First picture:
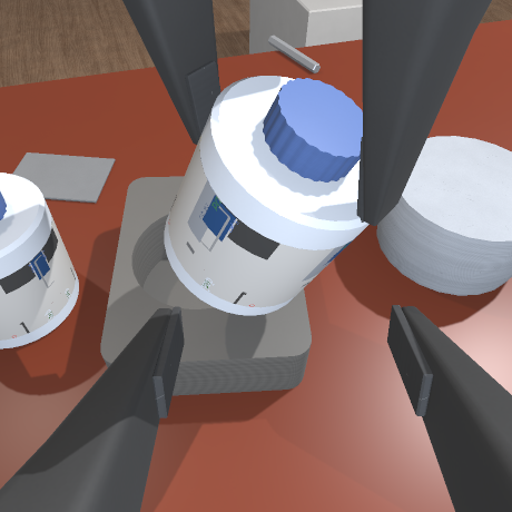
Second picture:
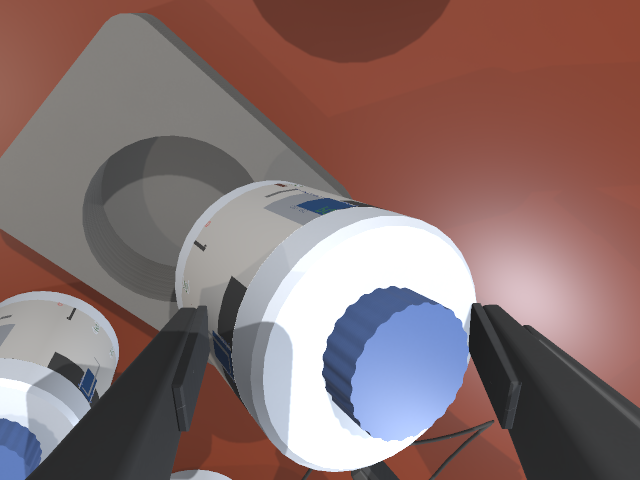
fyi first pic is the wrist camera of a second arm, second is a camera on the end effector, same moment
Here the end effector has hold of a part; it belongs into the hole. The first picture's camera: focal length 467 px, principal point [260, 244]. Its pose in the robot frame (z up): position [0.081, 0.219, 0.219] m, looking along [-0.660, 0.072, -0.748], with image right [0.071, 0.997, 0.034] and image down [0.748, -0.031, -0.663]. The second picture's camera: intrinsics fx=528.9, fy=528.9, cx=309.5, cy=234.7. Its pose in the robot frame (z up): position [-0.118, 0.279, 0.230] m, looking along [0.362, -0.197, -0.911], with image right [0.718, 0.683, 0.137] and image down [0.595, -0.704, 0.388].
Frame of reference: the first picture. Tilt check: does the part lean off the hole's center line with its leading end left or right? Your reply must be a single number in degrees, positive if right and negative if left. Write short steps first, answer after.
Leading end at [237, 248]
50 mm back along its center line: [285, 177]
If it were straight, that would be at [236, 156]
The difference has a component of 46.2 px right
At about 2.77 px/mm, that's 46.2 / 2.77 = 16.7 mm
Its rear end leans asin(16.7 / 50) = 20° that way, so its leading end points left
Final answer: -20
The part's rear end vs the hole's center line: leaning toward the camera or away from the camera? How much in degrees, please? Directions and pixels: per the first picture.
toward, 10°
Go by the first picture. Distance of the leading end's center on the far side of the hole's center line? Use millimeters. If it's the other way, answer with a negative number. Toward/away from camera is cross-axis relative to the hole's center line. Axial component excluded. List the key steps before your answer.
The first picture: leading end at [237, 248], hole at [199, 253]
The second picture: leading end at [267, 272], hole at [176, 224]
Let g be the gap along the axis, d the offset away from the first picture's camera, and s the offset to the right in the first picture
s ≈ 18.1 mm
In the first picture it looks 0.7 mm out along the axis: 0.65 g + 0.76 d - 0.04 s = 0.7
In the second picture it looks 33.9 mm across the axis (right is positive): -0.92 d + 0.4 s = 33.9
Solving: g = 36.1 mm, d = -29.0 mm
Final answer: -29.0
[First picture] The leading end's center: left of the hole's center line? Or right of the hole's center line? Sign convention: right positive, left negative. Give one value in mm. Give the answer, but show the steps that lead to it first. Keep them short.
Leading end at [237, 248], hole at [199, 253]
Gap along the axis ≈ 36.0 mm
Pushed straight in, it lands at [237, 295]
Its miss has a component of 35.2 px right
Scale that way ≈ 1.94 px/mm
Offset = 35.2 / 1.94 = 18.1 mm
Final answer: 18.1
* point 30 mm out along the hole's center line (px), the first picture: [196, 213]
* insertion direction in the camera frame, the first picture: [-0.03, 0.66, 0.75]
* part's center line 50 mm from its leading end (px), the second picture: [341, 323]
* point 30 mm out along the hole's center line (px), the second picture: [168, 256]
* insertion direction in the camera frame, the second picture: [-0.14, -0.39, 0.91]
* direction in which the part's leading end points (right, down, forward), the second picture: [-0.47, -0.21, 0.86]
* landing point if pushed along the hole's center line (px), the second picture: [261, 233]
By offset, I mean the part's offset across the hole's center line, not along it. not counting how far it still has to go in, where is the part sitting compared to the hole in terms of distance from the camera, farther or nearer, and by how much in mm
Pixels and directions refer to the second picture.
farther, 2.1 mm
